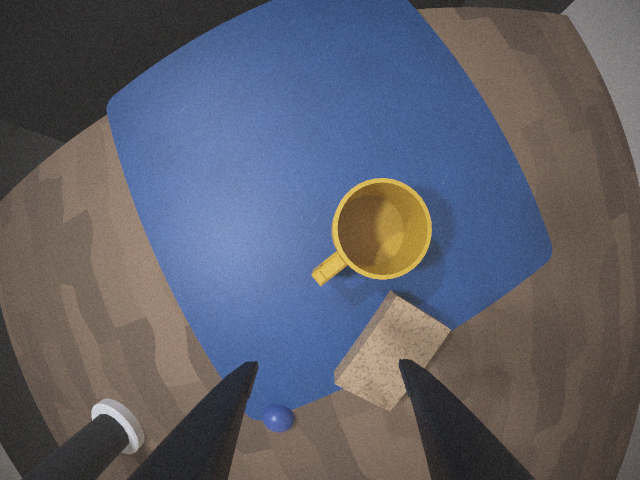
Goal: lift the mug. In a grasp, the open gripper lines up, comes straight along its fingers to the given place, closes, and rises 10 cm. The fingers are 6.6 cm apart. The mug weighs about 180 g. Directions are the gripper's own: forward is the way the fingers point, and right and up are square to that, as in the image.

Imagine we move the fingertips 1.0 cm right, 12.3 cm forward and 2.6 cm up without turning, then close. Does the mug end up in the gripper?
Yes

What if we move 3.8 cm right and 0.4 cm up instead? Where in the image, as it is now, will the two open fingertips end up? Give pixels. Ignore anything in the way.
(340, 358) and (472, 347)

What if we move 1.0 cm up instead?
(255, 347) and (401, 345)

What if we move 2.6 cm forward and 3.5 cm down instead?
(273, 380) and (383, 379)

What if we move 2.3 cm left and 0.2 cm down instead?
(214, 364) and (350, 368)

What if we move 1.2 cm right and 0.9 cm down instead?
(284, 379) and (419, 374)

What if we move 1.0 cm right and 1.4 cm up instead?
(277, 340) and (424, 335)

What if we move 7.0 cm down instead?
(274, 447) and (383, 445)

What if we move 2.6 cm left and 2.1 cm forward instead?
(219, 337) and (341, 339)
